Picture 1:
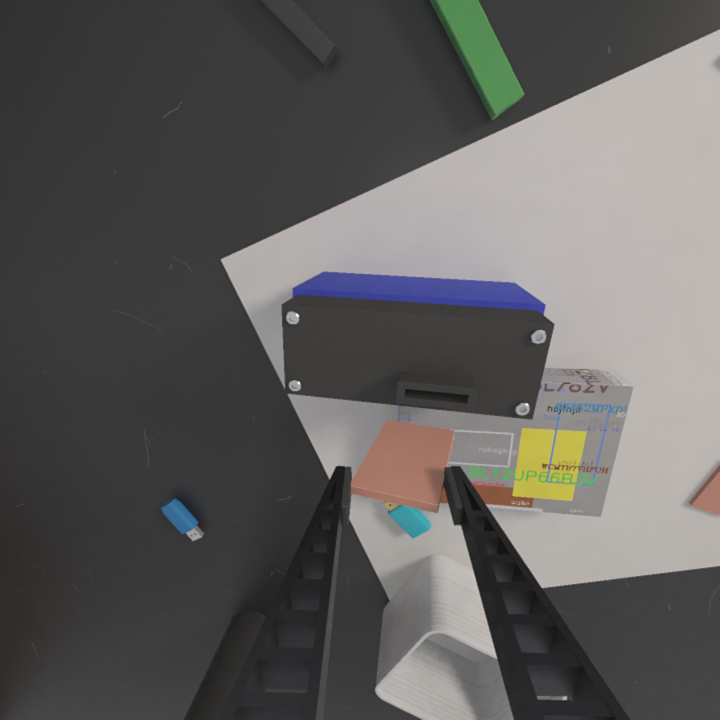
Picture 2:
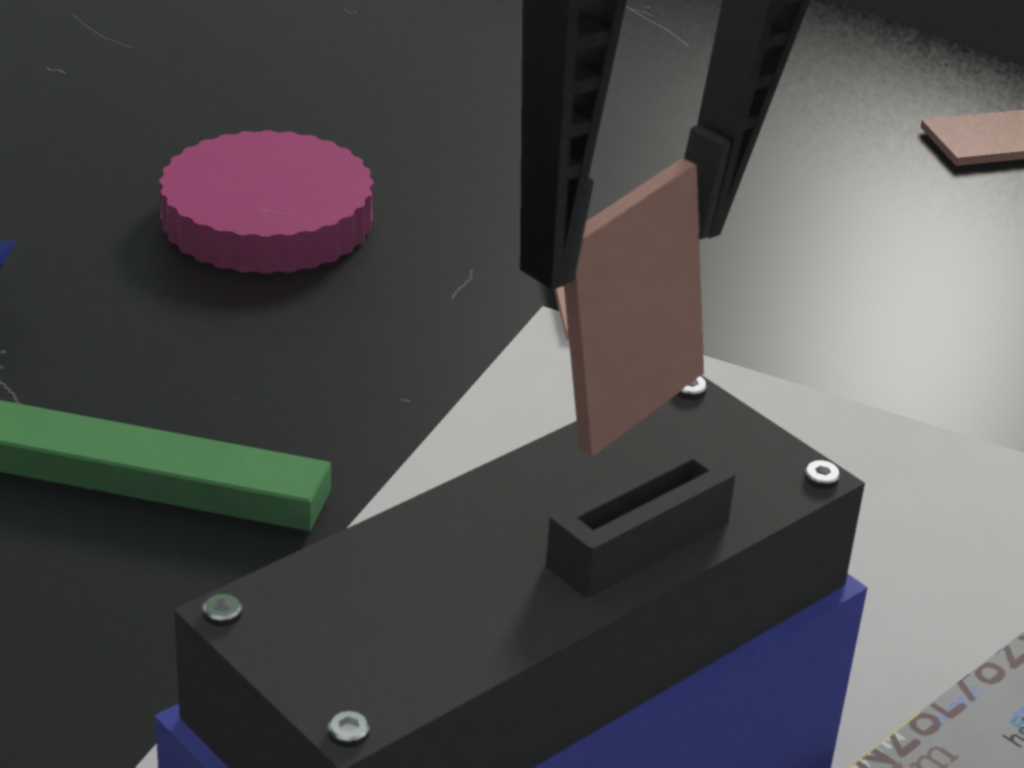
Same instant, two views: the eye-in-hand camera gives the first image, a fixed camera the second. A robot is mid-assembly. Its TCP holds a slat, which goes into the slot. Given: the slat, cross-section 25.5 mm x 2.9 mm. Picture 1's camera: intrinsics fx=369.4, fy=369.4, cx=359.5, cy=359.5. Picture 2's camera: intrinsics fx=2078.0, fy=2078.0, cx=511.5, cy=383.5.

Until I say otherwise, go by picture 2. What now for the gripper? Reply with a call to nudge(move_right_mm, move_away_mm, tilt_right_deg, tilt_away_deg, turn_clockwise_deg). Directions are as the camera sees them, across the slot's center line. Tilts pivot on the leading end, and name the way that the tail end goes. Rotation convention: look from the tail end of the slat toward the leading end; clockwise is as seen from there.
nudge(1.8, 7.1, 8, 7, 3)
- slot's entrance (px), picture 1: [436, 396]
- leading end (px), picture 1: [419, 428]
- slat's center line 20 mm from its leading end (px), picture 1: [408, 457]
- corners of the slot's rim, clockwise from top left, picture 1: [405, 388], [469, 395], [467, 403], [404, 397]
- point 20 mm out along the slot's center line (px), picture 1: [437, 419]
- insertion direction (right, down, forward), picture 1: [0.16, -0.35, 0.92]
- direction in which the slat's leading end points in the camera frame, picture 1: [0.33, -0.32, 0.89]
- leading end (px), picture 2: [642, 411]
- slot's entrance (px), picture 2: [644, 493]
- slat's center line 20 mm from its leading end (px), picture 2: [636, 313]
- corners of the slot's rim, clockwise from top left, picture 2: [576, 517], [693, 458], [710, 470], [593, 530]
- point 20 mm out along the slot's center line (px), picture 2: [656, 395]
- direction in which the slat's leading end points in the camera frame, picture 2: [0.09, 0.75, 0.66]
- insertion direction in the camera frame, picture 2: [-0.06, 0.82, 0.57]
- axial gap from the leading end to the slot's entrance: 22 mm
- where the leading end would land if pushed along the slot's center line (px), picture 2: [630, 518]
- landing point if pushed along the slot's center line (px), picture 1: [420, 401]
